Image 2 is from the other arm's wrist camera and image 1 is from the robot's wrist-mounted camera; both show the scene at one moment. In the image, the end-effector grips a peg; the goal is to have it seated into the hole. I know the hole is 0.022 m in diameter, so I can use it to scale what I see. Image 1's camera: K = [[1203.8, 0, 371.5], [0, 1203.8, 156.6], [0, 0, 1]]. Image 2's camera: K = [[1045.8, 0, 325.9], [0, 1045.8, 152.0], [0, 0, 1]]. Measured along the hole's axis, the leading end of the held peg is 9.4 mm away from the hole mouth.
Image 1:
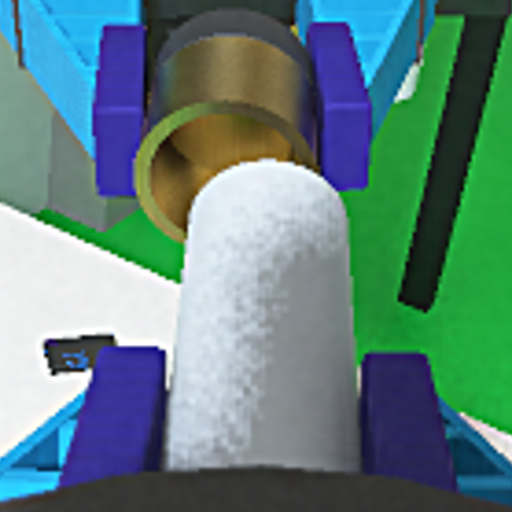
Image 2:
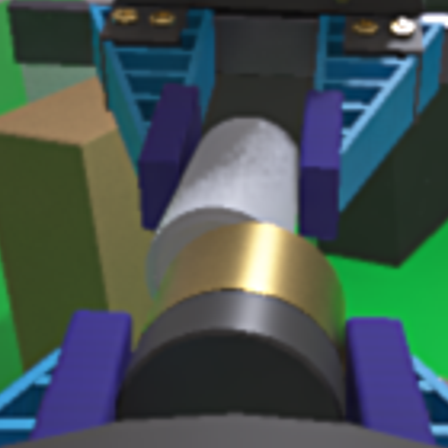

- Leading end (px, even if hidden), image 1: [268, 218]
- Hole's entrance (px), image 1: [226, 180]
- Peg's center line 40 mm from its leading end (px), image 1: [262, 437]
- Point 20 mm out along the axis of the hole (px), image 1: [219, 264]
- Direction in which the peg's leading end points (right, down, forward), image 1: [-0.05, -0.55, 0.83]
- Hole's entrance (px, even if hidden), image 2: [251, 309]
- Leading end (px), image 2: [215, 278]
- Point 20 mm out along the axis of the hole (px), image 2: [262, 251]
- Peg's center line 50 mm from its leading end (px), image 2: [246, 175]
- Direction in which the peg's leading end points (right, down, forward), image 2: [-0.02, 0.28, -0.96]
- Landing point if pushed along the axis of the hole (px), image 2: [207, 307]
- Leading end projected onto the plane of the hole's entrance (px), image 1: [270, 181]
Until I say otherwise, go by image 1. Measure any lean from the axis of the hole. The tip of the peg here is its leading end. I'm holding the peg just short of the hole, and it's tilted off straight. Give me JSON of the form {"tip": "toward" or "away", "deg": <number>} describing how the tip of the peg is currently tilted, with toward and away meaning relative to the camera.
{"tip": "toward", "deg": 2}
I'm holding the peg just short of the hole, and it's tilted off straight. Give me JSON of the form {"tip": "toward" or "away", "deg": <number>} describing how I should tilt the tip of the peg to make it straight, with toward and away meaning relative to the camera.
{"tip": "away", "deg": 2}
